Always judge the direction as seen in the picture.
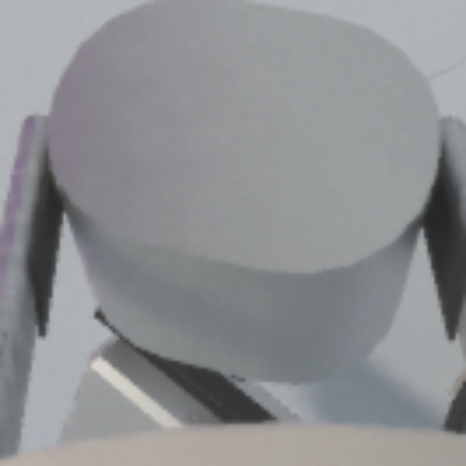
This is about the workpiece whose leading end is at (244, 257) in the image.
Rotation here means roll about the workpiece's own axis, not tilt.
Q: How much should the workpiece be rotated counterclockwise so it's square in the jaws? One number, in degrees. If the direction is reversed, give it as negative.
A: 15

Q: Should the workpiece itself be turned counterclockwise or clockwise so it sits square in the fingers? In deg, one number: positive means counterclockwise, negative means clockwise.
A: 15
